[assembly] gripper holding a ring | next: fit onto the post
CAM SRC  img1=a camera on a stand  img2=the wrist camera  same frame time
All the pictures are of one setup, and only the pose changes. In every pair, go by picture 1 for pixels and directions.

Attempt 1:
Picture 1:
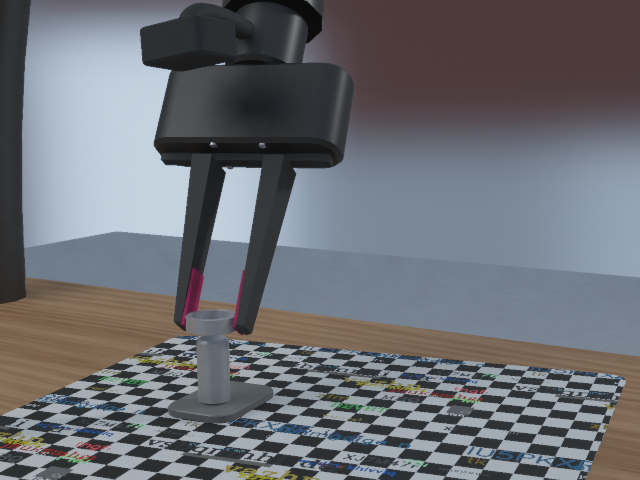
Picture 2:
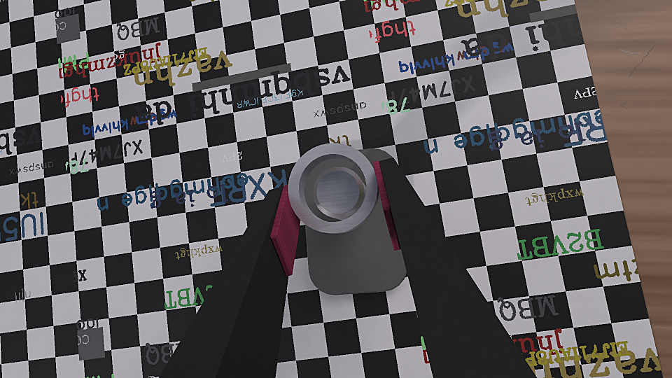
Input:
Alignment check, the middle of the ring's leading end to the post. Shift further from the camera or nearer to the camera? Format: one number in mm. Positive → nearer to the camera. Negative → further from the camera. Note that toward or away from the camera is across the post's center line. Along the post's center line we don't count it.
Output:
0
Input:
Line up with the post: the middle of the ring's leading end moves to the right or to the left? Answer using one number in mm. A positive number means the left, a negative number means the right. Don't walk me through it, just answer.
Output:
0
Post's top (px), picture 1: (212, 338)
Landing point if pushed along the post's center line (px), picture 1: (212, 338)

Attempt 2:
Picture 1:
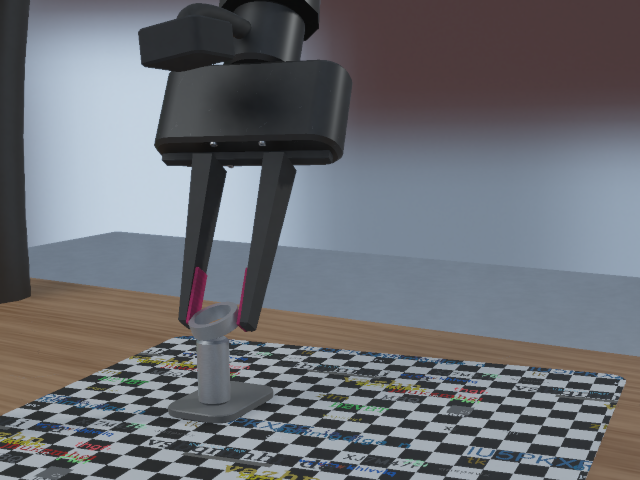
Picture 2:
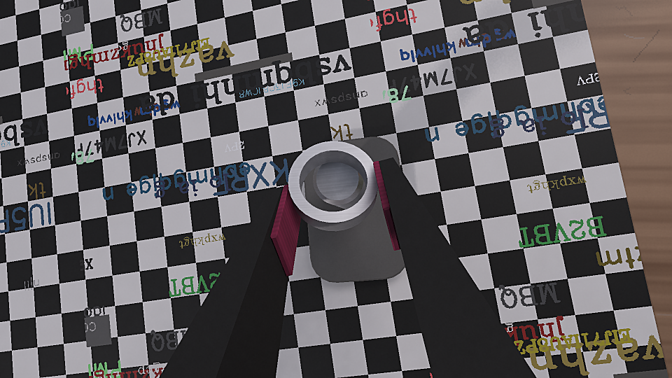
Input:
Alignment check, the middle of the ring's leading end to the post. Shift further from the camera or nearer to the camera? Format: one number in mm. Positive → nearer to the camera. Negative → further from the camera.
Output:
4
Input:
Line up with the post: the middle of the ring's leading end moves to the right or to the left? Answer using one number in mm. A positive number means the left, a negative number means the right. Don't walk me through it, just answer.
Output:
3
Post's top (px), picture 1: (212, 338)
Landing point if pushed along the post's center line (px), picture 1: (218, 336)

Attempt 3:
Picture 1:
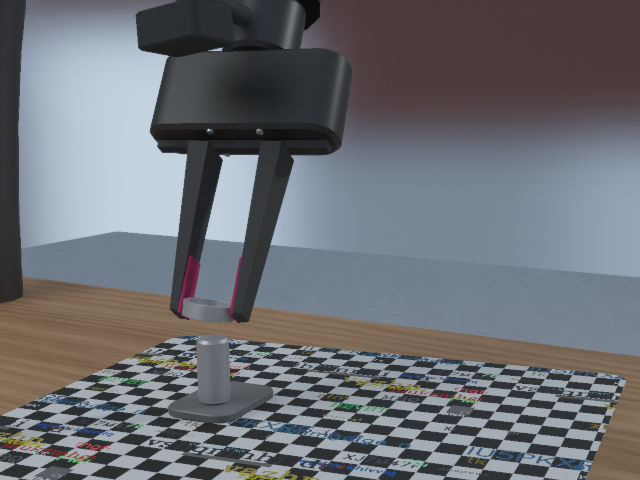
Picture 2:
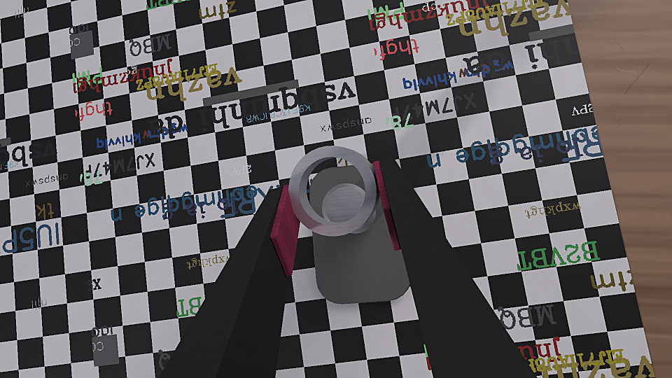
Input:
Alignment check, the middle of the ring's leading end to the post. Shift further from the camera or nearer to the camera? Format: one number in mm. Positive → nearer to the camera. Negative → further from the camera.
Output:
-5
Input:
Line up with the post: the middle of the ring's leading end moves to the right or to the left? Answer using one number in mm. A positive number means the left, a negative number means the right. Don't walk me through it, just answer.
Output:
-2
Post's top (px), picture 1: (212, 338)
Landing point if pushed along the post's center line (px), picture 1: (208, 340)

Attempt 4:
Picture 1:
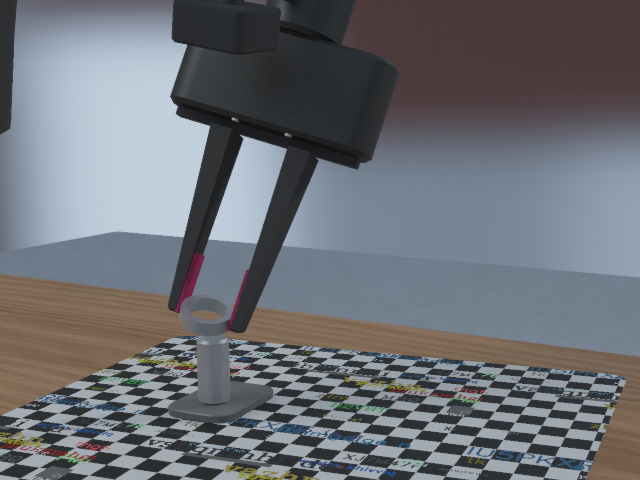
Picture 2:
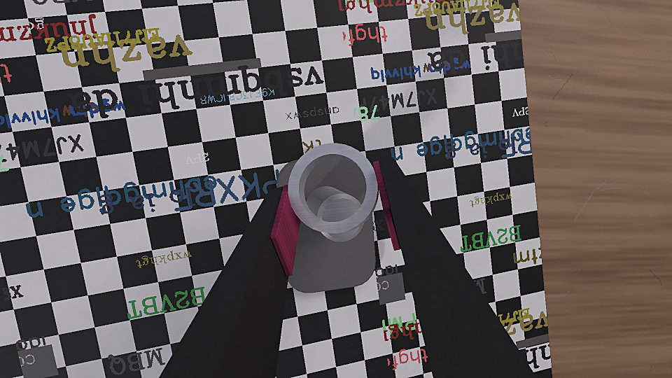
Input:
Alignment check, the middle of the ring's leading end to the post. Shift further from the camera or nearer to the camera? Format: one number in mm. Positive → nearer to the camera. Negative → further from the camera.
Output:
-13
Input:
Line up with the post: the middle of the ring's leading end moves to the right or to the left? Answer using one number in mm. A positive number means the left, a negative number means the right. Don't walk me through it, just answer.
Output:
-4
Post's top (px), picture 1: (212, 338)
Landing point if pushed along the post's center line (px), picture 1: (206, 343)

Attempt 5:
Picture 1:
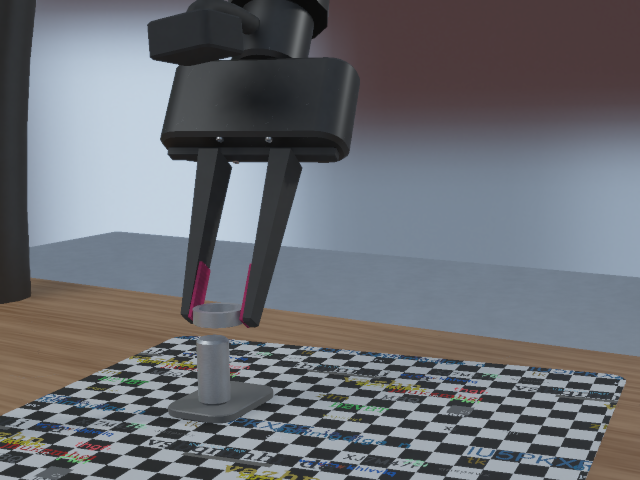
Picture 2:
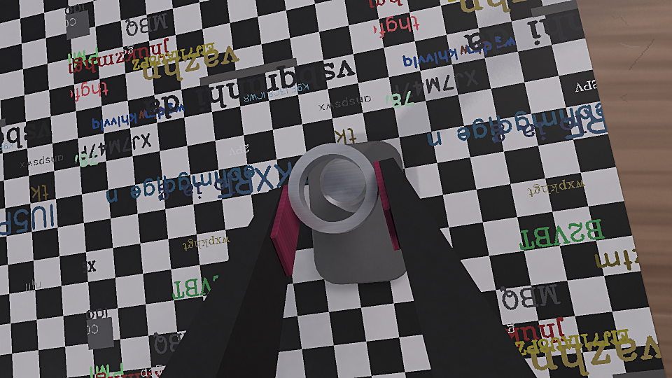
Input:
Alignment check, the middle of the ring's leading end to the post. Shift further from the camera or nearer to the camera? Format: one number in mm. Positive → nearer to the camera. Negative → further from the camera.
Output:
3
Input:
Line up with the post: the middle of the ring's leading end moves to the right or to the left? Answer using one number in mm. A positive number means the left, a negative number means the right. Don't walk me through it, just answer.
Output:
4
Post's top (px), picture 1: (212, 338)
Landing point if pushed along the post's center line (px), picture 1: (219, 336)

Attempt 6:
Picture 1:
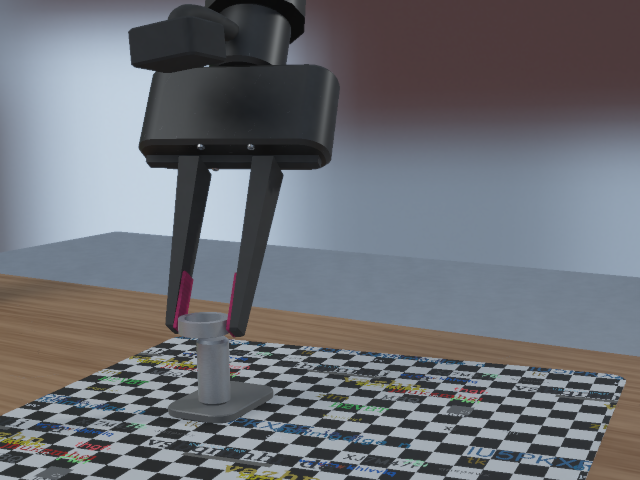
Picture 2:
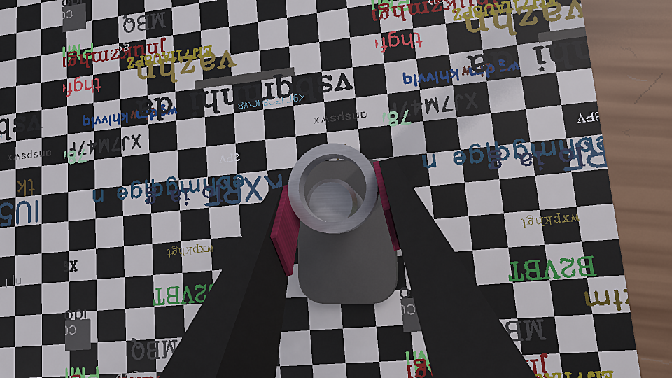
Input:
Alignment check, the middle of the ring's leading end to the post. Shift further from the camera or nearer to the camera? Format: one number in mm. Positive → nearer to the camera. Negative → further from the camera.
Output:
-2
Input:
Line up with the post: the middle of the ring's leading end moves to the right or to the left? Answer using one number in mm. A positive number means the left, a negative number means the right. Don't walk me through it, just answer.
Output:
-5
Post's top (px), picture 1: (212, 338)
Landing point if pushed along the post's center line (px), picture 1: (204, 339)
